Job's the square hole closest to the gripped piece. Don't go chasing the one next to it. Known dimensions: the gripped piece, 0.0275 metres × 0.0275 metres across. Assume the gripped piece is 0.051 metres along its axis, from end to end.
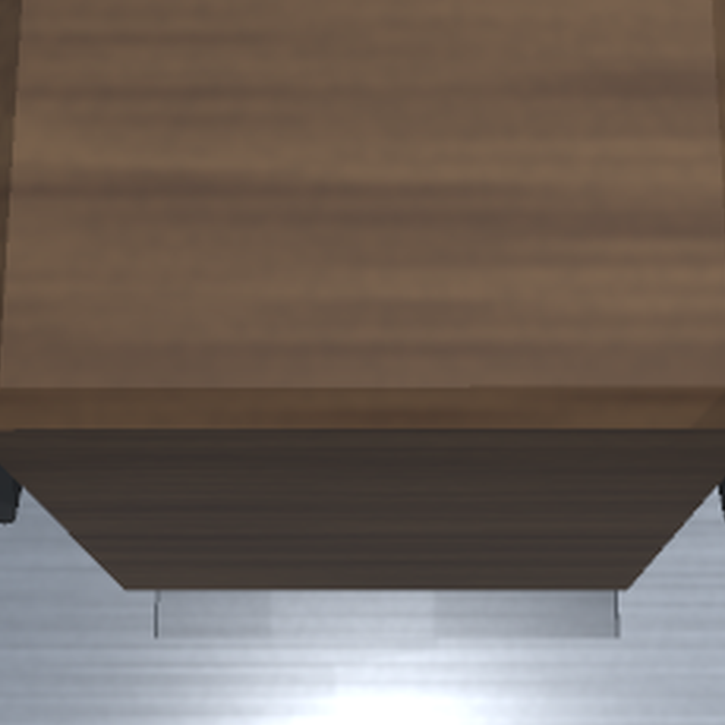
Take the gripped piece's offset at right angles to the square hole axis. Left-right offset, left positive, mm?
0.7 mm
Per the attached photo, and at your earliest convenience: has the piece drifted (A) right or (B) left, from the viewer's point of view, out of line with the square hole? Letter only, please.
B
